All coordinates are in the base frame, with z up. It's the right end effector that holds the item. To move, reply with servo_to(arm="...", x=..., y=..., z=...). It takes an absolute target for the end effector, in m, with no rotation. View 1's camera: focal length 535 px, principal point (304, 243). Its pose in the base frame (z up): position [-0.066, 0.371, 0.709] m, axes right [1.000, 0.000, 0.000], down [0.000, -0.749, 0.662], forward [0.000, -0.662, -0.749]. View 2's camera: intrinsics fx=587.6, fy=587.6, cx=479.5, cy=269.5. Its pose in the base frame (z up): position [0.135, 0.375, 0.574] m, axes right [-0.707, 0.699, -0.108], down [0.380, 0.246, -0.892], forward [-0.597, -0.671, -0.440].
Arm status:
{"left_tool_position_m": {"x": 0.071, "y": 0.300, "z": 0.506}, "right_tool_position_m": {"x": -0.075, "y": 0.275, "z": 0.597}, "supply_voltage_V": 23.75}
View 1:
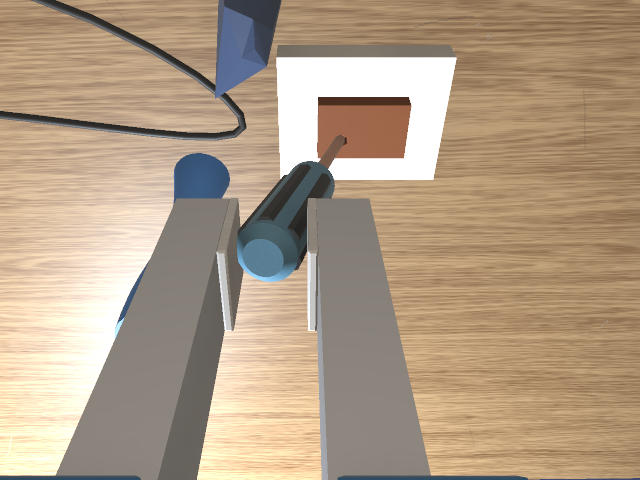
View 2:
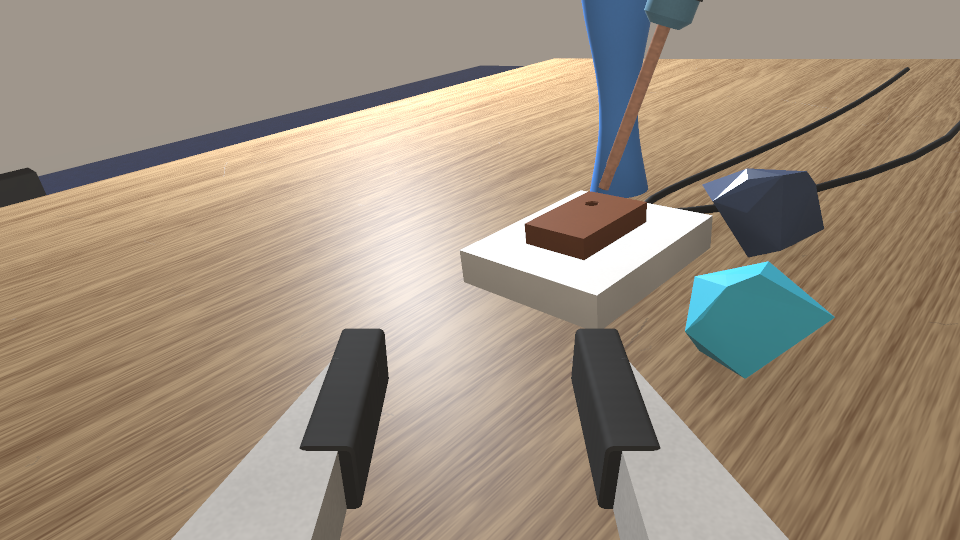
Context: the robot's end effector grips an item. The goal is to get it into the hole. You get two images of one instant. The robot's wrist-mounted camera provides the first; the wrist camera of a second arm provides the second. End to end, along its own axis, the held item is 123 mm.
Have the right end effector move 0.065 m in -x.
servo_to(arm="right", x=-0.140, y=0.275, z=0.597)
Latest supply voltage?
23.75 V
